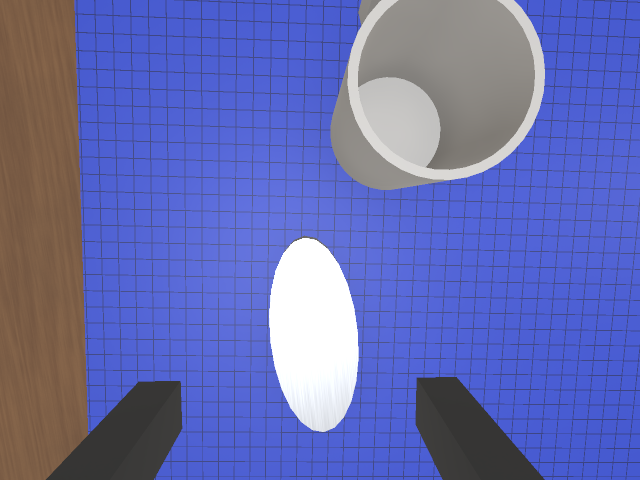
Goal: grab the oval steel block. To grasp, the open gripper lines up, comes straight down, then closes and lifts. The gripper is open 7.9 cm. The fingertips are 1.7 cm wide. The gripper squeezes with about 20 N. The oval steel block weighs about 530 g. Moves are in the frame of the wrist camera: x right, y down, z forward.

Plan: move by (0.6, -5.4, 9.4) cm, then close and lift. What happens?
It slips out of the fingers as they lift.

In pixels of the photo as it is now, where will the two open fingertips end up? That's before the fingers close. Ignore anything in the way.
(250, 241) and (385, 241)

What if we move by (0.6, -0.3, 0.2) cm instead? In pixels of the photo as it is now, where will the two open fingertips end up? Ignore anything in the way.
(202, 392) and (430, 389)

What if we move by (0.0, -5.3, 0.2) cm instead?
(185, 245) and (413, 244)

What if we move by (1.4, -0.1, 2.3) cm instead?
(239, 374) and (434, 372)

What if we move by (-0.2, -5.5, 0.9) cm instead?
(185, 238) and (402, 237)

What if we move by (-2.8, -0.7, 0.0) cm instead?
(99, 382) and (332, 379)

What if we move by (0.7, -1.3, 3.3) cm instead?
(226, 339) and (411, 337)

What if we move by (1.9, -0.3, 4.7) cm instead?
(259, 352) and (429, 350)

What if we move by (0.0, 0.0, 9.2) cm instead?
(239, 335) and (375, 333)
